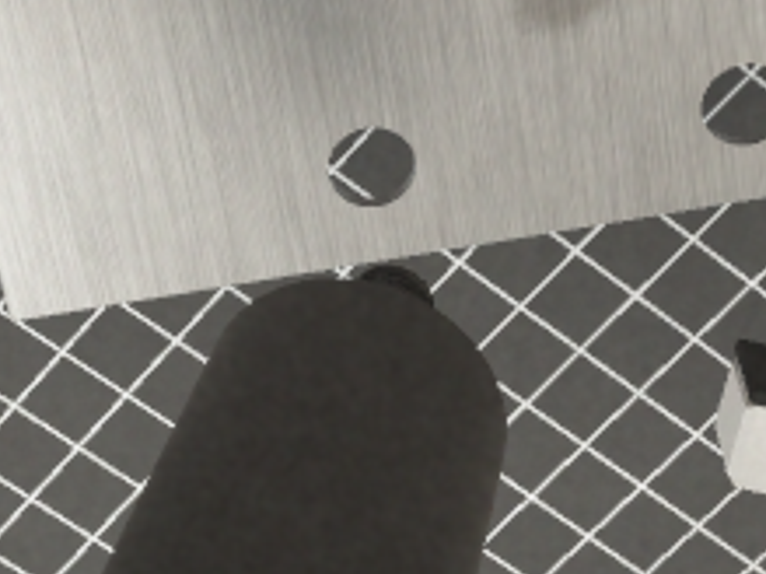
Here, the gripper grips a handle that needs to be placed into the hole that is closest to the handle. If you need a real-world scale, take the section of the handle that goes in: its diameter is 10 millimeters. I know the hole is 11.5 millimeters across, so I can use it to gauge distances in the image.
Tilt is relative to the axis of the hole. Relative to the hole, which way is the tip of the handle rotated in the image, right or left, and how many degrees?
Right, 15 degrees
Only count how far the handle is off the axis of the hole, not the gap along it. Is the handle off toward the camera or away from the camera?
away from the camera
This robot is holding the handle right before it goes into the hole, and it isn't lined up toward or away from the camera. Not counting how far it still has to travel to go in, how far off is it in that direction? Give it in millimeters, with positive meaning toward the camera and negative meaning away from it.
-1.7 mm
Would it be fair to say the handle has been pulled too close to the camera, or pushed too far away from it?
pushed
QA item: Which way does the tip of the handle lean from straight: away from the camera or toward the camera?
The tip leans 4° away from the camera.
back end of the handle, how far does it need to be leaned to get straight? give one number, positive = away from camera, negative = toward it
+4°
